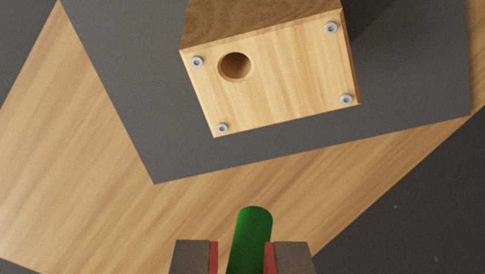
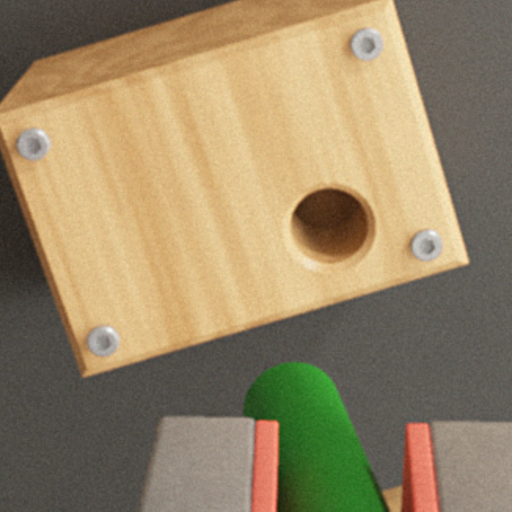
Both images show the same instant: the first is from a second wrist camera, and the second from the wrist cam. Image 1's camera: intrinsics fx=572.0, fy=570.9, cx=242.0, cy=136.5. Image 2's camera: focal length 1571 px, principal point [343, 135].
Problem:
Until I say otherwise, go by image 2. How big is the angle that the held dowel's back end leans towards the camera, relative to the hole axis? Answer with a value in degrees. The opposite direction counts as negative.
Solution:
-1
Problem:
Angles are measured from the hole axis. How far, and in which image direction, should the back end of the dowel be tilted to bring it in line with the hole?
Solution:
8° to the left
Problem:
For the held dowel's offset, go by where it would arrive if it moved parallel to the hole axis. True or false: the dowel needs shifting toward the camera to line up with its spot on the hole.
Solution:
False
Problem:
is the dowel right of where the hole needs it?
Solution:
no
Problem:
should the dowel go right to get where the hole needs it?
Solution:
yes
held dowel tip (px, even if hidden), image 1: [255, 215]
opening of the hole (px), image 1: [235, 67]
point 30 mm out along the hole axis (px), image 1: [234, 110]
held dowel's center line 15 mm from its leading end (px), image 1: [248, 255]
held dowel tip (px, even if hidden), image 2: [289, 403]
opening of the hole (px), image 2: [329, 228]
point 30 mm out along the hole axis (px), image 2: [336, 291]
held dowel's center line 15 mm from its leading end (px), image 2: [312, 464]
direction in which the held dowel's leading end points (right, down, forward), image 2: [-0.18, -0.23, 0.96]
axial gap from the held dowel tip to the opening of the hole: 77 mm
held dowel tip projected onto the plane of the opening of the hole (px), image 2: [286, 204]
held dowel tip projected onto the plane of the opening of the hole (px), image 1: [252, 75]
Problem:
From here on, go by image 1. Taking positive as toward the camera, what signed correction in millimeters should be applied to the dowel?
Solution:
+4 mm
